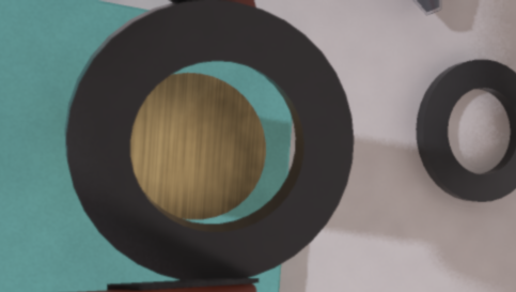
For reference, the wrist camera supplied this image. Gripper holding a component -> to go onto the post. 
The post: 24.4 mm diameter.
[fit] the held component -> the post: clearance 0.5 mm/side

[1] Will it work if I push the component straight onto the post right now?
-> Not yet. Swing the component's tail end 3° right and 12° up in the image, pivoting on its leading end. Then guide it straight on.
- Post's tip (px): (195, 147)
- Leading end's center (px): (214, 143)
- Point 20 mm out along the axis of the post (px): (228, 145)
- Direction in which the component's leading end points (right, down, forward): [-0.43, -0.32, 0.85]

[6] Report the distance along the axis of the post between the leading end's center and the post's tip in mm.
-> Can't tell exactly when looking along the axis: roughly 9 to 23 mm. A side view would settle it.
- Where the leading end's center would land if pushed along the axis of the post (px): (195, 145)
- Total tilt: 12°
